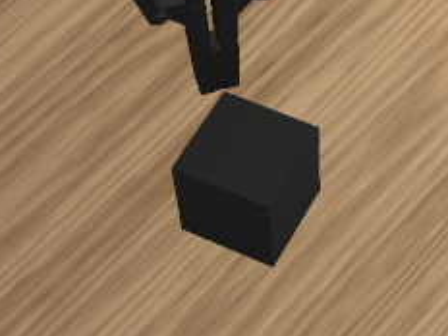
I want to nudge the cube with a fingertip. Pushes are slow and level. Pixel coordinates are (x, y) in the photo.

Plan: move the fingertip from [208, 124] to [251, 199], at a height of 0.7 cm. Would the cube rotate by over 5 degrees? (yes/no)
yes
